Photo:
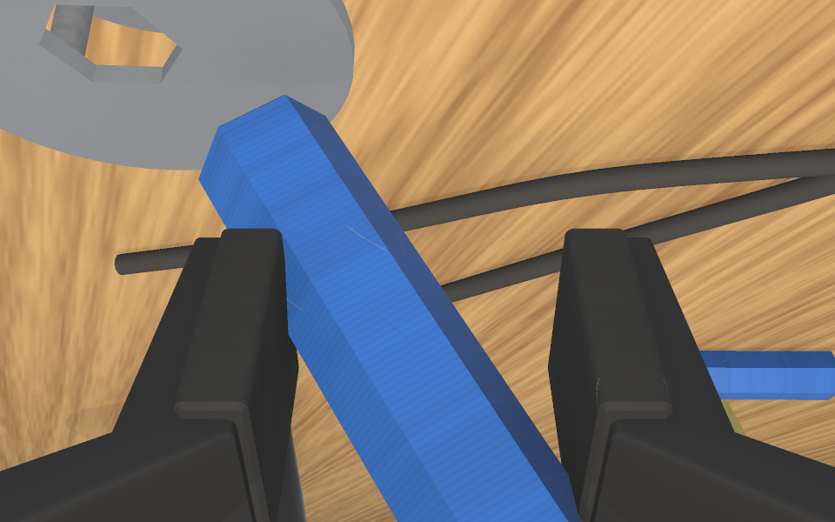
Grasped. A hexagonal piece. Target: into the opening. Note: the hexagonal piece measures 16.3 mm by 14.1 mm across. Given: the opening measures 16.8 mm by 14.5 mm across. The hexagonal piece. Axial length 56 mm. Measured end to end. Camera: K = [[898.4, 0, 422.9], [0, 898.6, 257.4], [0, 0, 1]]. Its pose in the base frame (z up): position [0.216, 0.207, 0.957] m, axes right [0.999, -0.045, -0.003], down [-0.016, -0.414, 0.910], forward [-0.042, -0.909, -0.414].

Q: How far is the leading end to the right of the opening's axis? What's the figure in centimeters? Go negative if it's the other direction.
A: +1.81
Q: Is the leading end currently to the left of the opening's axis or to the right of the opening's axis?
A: right
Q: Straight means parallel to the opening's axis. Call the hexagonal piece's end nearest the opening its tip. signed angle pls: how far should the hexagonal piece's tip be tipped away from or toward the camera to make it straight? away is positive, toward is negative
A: -12°
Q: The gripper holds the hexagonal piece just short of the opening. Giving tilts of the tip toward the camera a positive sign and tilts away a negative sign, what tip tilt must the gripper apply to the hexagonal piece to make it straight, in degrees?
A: +12°
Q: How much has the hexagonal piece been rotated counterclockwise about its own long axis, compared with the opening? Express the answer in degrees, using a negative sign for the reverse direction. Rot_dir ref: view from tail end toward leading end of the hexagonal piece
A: +3
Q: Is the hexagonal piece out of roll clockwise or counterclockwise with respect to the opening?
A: counterclockwise
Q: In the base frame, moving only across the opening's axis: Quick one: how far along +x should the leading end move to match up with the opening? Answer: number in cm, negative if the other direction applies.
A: -1.84
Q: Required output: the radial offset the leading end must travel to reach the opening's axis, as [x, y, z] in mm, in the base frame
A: [-18.4, 2.4, 0.0]
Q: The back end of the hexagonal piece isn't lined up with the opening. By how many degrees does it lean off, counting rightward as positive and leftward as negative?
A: +30°
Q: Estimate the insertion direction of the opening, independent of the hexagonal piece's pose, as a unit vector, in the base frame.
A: [0.00, 0.00, -1.00]
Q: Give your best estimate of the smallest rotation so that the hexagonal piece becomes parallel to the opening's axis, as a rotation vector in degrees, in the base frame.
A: [0, -32, 0]
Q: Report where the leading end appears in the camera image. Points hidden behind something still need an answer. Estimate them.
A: (261,144)
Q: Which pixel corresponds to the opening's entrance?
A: (111,46)
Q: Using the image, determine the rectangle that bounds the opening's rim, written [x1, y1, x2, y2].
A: [40, 4, 179, 83]
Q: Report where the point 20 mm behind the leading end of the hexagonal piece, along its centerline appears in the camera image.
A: (347,281)
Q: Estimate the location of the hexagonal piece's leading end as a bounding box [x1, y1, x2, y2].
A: [199, 95, 320, 189]
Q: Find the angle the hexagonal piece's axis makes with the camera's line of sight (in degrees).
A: 57
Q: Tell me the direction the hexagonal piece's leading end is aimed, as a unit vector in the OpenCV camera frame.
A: [-0.52, -0.77, 0.37]
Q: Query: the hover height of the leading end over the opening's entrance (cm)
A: 1.24
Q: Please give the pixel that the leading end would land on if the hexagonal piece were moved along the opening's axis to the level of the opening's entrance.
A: (269,55)
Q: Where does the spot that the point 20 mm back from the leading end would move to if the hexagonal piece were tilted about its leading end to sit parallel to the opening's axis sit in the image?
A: (246,308)
